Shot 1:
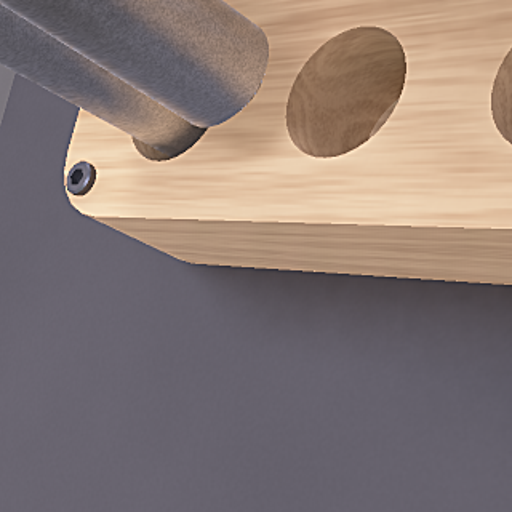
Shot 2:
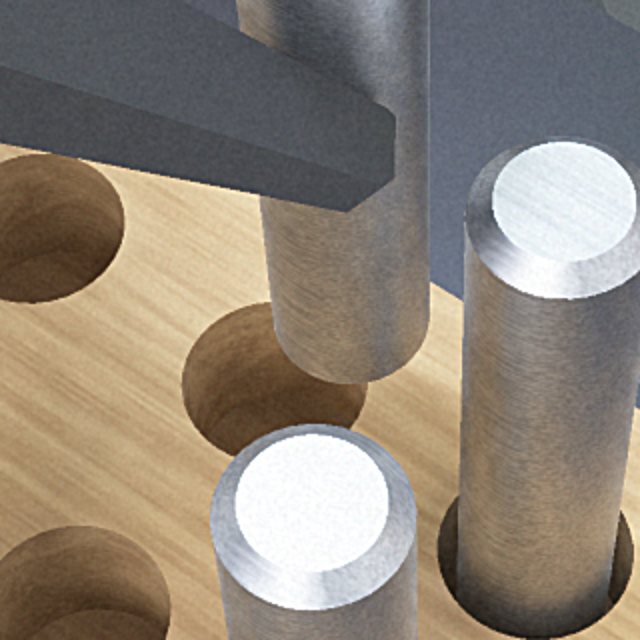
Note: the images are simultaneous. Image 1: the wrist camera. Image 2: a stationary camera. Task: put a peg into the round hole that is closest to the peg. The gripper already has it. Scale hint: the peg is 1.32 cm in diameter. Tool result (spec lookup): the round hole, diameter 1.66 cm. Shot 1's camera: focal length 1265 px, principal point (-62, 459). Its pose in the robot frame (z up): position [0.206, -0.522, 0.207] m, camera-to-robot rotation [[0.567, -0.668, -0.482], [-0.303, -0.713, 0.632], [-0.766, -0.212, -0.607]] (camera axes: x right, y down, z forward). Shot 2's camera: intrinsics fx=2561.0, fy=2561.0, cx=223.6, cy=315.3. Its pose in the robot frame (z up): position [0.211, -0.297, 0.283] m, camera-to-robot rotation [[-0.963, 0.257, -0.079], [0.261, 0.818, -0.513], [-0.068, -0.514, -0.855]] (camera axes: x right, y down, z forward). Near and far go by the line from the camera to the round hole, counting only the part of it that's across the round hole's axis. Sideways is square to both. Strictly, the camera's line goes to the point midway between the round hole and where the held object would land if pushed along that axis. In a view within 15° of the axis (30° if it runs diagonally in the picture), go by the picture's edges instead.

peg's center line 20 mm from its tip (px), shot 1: (118, 3)

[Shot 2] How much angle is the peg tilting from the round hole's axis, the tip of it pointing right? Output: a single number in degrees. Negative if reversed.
0

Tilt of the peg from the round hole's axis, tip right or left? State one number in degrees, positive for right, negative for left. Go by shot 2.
0
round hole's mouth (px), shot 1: (343, 92)
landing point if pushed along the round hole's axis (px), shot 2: (355, 394)
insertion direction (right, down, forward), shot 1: [0.77, 0.21, 0.61]
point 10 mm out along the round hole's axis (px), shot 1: (294, 58)
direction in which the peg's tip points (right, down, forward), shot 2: [0.07, 0.47, 0.88]
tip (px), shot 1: (232, 81)
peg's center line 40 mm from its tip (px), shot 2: (336, 57)

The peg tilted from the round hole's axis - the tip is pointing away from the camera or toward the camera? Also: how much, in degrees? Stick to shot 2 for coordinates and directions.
away, 3°

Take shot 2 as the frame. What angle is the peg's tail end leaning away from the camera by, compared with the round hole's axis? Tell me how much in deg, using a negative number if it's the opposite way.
-3
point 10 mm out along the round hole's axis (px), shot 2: (268, 323)
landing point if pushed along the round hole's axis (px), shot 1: (292, 119)

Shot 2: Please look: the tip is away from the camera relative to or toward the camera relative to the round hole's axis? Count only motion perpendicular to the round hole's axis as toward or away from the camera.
toward

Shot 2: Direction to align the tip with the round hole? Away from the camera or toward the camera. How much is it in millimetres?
away, 2.0 mm
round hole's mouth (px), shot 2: (274, 381)
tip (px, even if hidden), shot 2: (351, 324)
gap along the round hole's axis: 12.1 mm
